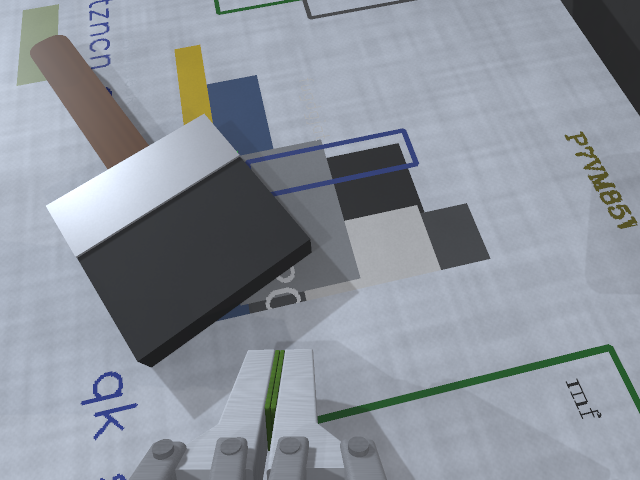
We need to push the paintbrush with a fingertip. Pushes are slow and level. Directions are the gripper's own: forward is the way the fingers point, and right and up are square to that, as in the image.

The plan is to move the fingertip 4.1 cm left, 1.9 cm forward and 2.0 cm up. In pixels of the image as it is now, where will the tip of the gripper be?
(164, 288)

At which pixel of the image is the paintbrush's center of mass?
(149, 187)

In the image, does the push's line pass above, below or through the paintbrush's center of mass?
Below it

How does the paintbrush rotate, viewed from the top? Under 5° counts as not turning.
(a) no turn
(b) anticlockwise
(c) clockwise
c
